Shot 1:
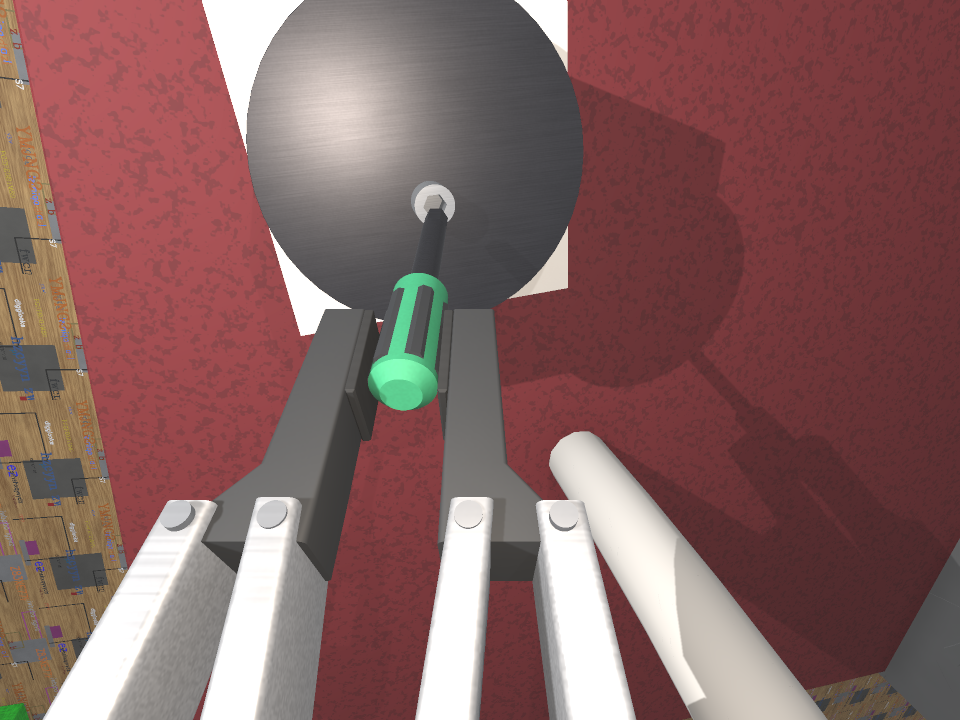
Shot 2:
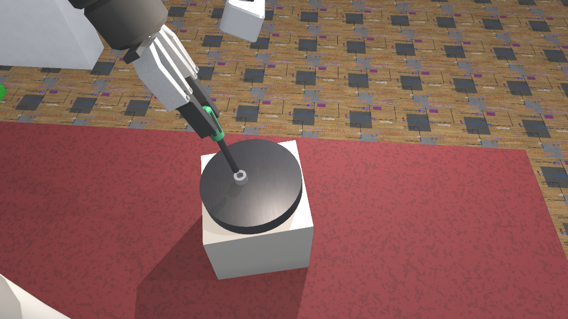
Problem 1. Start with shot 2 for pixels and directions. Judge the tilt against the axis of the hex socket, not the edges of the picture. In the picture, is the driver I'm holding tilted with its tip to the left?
No
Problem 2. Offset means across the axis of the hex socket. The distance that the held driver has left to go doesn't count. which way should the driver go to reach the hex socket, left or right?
right
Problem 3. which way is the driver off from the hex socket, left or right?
left
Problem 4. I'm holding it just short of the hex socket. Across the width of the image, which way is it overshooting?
To the left.
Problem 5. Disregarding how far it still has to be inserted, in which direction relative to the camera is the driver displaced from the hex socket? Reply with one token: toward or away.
away
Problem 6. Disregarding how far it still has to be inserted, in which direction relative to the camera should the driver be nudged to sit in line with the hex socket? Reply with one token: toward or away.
toward
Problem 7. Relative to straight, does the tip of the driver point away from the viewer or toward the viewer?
toward
